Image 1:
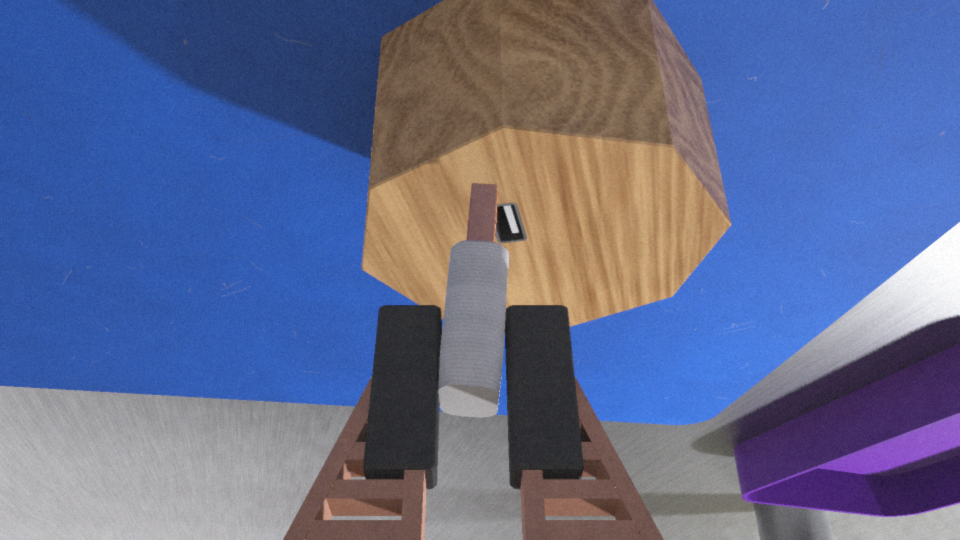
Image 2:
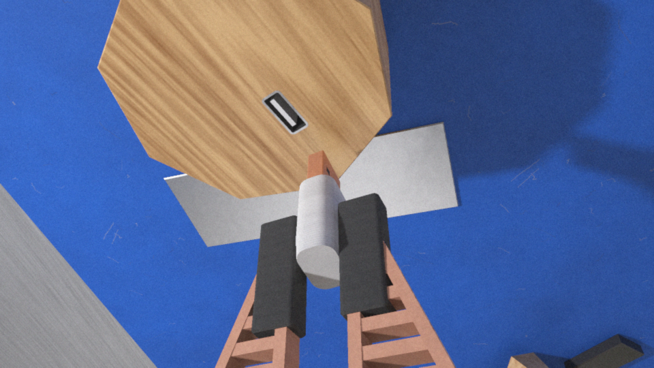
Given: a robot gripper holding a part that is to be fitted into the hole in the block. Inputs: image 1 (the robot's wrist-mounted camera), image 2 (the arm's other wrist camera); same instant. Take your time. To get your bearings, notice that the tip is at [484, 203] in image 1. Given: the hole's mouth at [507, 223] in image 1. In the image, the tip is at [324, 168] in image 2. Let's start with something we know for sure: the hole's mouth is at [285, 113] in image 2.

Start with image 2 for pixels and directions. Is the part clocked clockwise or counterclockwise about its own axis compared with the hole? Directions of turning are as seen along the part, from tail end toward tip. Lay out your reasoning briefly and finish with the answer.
Across its tip, its midline runs from [317, 171] to [332, 166]
Matched to the hole, that would run from [318, 172] to [331, 164]
So it's rolled about 13° clockwise
Answer: Clockwise
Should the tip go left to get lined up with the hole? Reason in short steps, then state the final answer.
Tip at [324, 168], hole at [285, 113]
Gap along the axis ≈ 6.9 mm
Pushed straight in, it lands at [326, 153]
Its miss has a component of 46.7 px right
Scale that way ≈ 3.62 px/mm
Offset = 46.7 / 3.62 = 12.9 mm
Answer: Yes
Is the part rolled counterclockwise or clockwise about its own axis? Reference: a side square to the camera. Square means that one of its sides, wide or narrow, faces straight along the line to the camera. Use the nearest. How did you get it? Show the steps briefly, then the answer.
Across its tip, its midline runs from [317, 171] to [332, 166]
Square to the camera, that would run from [316, 168] to [332, 168]
So it's rolled about 24° counterclockwise
Answer: Counterclockwise
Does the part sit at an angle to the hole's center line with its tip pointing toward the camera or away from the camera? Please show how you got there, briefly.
If it were straight, the part would be seen about 39° from end-on
It's seen about 36° from end-on
Its tail end leans 39 - 36 = 3° toward the camera, so its tip points away from the camera
Answer: Away
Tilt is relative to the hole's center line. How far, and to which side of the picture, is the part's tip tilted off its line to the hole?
3° to the left
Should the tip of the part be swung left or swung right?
It should be swung right.
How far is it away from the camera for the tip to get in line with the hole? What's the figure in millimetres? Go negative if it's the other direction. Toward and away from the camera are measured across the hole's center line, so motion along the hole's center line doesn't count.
-11.3
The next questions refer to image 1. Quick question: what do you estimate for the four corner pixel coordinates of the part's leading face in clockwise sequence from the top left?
[471, 181], [498, 183], [496, 222], [471, 221]
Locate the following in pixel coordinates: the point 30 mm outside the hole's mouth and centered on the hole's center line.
[510, 362]
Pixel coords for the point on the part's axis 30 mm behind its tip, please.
[471, 361]
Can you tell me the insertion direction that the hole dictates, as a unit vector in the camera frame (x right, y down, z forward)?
[0.00, -0.86, 0.51]
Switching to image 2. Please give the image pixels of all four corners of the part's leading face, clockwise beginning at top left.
[308, 155], [323, 149], [340, 182], [325, 187]
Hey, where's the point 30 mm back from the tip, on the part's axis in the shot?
[323, 246]
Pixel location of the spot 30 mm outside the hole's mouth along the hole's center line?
[269, 185]
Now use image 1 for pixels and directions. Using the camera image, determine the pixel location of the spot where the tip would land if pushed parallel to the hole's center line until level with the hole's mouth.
[484, 171]
